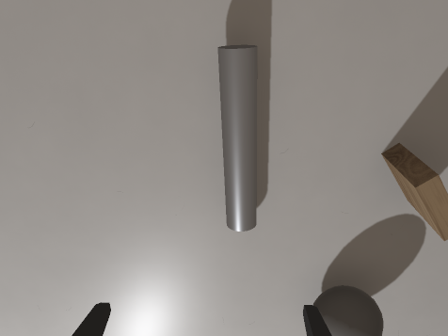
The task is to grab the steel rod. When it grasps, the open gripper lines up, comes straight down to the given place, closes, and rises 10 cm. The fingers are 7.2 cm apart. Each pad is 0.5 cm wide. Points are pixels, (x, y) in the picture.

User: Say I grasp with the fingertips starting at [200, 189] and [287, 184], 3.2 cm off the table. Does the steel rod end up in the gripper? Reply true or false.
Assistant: false
